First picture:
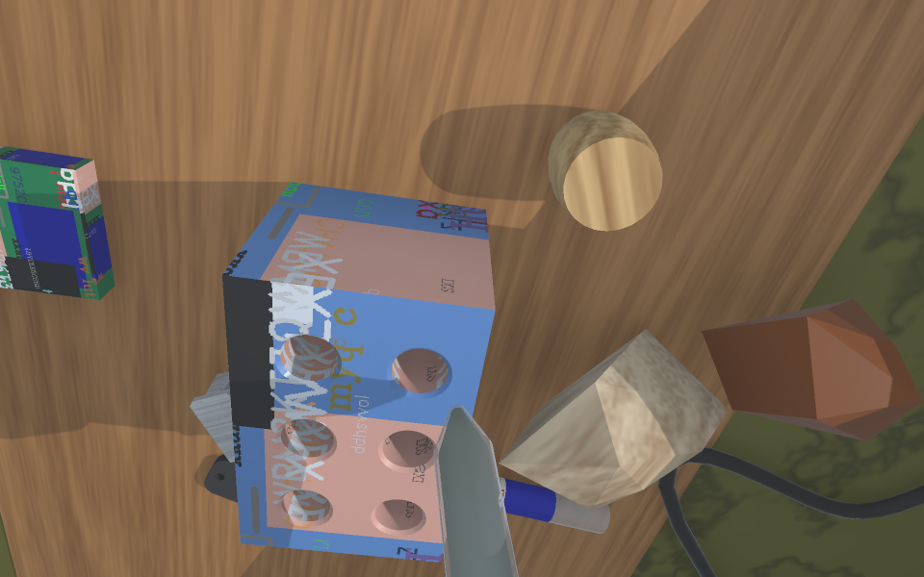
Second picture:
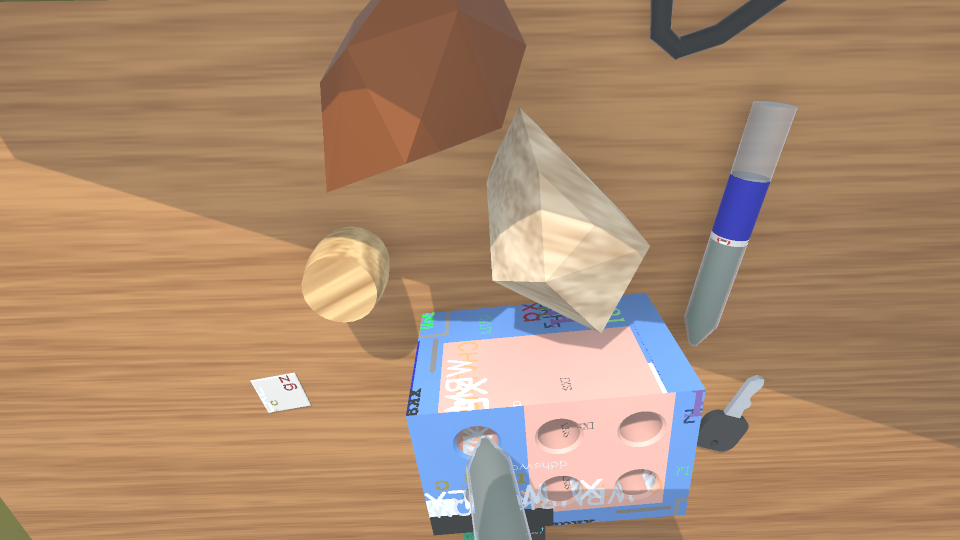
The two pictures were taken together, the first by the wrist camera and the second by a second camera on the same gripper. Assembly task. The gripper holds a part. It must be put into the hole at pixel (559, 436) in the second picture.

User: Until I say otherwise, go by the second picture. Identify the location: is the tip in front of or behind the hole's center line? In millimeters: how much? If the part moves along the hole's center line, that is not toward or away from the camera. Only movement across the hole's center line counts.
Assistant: in front, 10 mm
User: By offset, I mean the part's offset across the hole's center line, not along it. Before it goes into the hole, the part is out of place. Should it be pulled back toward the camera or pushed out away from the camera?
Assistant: Pushed out
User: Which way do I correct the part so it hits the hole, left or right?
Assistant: right
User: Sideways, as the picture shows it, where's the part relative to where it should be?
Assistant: Too far left
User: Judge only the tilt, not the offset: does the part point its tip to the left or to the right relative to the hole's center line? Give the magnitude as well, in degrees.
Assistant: left, 7°
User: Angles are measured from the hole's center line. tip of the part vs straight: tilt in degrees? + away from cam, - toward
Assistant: +8°
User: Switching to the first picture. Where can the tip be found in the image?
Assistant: (456, 408)
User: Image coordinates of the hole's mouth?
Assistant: (408, 452)
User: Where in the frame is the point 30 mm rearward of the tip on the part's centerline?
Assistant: (475, 532)
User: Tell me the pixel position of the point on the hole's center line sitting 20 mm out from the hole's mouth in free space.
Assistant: (401, 518)
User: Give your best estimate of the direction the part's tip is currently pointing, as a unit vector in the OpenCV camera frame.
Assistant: [-0.12, -0.62, 0.78]
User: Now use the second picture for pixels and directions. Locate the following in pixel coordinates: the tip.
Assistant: (483, 439)
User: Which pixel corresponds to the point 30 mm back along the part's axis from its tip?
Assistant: (499, 521)
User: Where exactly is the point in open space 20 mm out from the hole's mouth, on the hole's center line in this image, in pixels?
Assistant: (570, 491)
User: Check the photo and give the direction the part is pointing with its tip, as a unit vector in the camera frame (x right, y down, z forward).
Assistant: [-0.13, -0.34, 0.93]
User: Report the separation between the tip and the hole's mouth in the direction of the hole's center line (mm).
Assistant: 7 mm
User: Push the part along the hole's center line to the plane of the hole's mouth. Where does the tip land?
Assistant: (483, 421)
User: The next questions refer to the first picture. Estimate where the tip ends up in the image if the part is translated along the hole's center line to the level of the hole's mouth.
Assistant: (457, 388)
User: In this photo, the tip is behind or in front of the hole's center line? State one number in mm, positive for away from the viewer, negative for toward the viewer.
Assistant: -22
